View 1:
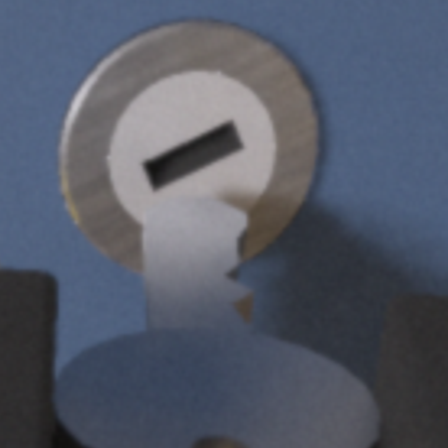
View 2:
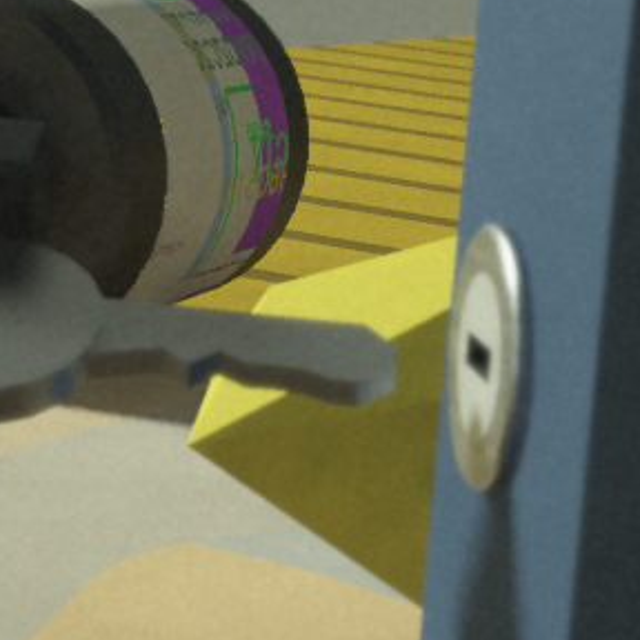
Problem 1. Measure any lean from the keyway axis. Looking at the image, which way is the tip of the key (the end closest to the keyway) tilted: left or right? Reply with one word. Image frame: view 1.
right
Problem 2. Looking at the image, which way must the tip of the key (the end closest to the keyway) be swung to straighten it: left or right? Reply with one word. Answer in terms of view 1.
left
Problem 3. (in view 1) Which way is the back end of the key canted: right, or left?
It's canted left.
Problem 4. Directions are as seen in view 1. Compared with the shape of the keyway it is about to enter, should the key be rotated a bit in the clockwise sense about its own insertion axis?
No
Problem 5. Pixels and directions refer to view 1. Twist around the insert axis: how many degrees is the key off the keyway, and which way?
26°, clockwise
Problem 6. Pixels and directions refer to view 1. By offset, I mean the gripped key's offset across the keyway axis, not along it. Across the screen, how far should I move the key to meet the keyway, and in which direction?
2 mm to the right
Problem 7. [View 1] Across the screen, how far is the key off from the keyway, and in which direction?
2 mm to the left
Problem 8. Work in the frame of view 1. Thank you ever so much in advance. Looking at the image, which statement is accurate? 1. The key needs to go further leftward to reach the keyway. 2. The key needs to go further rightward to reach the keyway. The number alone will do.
2
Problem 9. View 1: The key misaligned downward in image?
Yes
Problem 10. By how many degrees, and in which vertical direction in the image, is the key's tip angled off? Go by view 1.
5° up
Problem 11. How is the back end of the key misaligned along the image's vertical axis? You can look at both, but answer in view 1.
Tilted down
